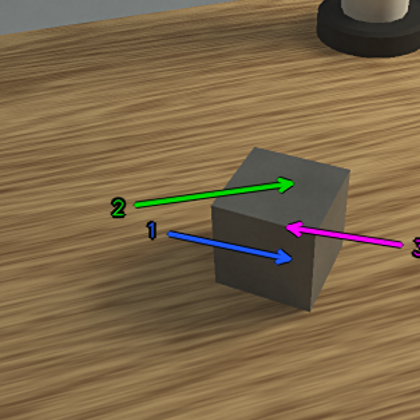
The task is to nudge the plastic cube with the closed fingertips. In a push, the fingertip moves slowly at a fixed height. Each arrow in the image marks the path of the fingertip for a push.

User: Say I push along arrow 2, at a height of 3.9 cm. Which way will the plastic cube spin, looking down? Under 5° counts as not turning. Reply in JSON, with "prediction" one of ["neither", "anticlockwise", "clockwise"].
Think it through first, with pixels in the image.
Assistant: The push goes from (136, 204) to (290, 183).
In the image, it goes mostly right.
The center of mass is at (281, 227). Projected to the push's height, it's at (282, 205).
The push's line passes above the center of mass.
Pushing right, above the center of mass, turns it clockwise.
Answer: {"prediction": "clockwise"}
